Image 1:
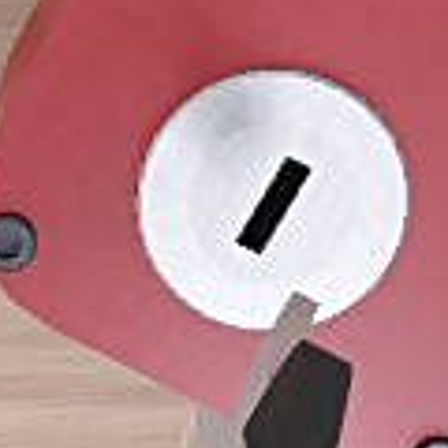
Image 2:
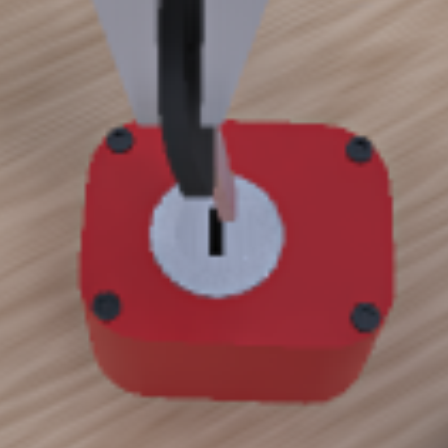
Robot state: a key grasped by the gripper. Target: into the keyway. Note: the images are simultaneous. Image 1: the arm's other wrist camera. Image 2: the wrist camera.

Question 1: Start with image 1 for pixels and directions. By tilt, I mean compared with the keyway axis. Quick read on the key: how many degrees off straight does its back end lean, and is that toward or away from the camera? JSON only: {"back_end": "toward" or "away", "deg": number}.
{"back_end": "toward", "deg": 3}

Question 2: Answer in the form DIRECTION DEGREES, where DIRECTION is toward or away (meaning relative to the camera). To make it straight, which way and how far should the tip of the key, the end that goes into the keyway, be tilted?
toward 3

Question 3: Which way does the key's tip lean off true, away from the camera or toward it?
Away

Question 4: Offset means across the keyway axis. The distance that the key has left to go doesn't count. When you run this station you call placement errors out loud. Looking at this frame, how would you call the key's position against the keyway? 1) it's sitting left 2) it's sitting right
1

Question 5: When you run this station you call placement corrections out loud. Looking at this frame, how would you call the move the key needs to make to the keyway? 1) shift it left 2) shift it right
2

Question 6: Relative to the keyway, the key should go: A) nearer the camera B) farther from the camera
A

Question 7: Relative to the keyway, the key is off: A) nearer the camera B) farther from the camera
B

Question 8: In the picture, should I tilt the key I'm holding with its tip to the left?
Yes
